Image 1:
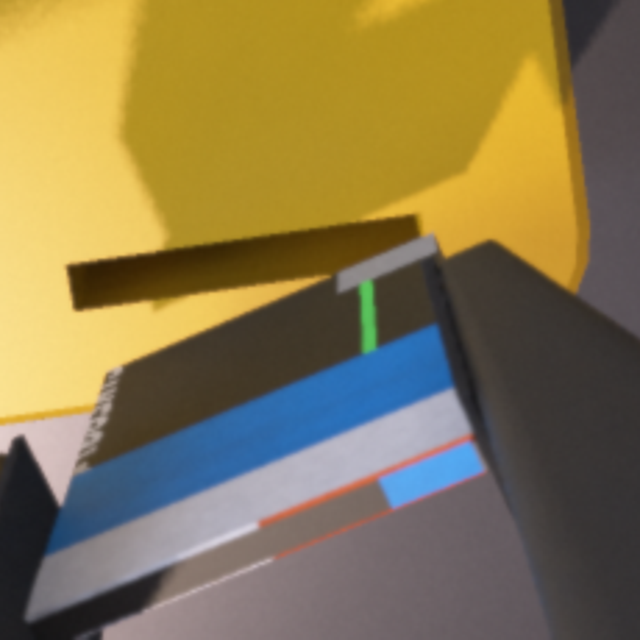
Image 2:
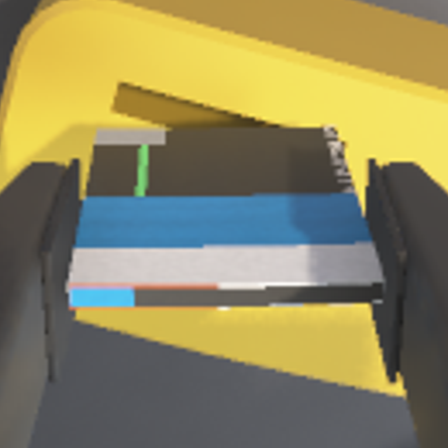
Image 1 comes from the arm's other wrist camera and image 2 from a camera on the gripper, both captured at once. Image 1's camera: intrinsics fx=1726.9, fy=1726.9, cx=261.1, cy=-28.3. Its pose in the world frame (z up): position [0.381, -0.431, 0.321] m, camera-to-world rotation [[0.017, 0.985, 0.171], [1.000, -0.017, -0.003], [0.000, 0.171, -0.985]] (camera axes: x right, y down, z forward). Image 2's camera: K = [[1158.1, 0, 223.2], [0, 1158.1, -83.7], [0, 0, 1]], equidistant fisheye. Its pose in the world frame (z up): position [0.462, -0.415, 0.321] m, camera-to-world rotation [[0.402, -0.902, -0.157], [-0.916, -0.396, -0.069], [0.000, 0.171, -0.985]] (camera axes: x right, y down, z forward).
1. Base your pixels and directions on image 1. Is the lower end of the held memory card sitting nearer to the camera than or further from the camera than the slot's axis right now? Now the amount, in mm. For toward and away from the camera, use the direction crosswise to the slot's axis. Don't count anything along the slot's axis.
1 mm further
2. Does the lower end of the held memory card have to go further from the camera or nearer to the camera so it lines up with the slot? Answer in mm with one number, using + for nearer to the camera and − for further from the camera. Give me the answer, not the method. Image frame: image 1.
+1
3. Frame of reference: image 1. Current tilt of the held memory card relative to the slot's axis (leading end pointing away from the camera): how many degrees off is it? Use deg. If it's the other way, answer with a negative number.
+1
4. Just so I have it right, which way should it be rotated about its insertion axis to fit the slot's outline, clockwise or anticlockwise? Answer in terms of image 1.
Clockwise
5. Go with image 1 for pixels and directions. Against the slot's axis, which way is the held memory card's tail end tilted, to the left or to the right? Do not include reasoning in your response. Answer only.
Left
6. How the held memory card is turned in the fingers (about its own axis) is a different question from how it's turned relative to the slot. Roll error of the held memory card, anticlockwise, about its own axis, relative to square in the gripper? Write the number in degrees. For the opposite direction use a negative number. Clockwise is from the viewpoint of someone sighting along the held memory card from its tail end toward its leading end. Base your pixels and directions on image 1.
0
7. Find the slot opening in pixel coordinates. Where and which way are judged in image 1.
(246, 262)
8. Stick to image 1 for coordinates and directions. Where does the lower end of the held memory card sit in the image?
(274, 315)
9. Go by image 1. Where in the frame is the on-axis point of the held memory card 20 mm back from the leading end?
(263, 442)
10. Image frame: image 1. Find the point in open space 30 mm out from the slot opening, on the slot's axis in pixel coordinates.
(241, 450)
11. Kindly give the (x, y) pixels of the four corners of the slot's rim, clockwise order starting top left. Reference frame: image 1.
(65, 264), (421, 212), (428, 261), (73, 312)
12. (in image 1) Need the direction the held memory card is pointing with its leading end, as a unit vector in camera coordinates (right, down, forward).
[0.04, -0.16, 0.99]
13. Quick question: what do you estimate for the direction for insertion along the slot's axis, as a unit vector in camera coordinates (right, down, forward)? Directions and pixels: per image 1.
[0.00, -0.17, 0.99]
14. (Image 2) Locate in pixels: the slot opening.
(229, 127)
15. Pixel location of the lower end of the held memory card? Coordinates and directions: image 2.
(216, 137)
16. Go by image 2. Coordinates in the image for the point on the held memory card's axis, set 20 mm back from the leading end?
(222, 226)
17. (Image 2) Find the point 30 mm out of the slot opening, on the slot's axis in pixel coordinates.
(231, 251)
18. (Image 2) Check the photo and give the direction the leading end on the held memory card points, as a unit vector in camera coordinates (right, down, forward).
[-0.03, -0.20, 0.98]
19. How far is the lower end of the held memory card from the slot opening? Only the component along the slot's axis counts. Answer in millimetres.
8 mm
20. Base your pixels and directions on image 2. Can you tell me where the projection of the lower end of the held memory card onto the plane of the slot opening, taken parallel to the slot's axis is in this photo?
(216, 112)
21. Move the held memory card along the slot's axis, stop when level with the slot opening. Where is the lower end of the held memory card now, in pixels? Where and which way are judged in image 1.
(274, 276)
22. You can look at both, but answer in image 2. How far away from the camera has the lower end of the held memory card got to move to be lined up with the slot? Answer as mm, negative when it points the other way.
+2
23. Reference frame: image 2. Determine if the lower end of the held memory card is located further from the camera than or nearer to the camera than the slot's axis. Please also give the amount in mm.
2 mm nearer
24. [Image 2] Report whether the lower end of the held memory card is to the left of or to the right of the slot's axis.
Left
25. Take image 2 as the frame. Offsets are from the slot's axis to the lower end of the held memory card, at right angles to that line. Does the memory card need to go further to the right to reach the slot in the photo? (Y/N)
Y
